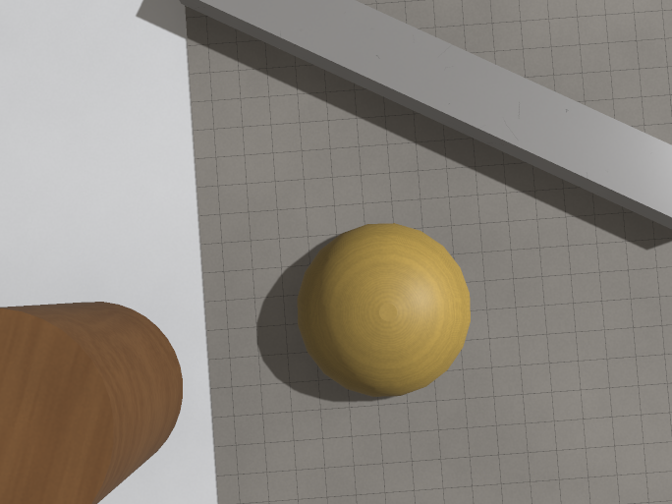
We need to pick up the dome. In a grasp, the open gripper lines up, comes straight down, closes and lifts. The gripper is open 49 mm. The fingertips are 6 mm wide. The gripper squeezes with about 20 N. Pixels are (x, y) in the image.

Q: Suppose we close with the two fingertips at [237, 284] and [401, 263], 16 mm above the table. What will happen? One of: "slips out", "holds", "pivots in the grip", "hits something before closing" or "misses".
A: hits something before closing
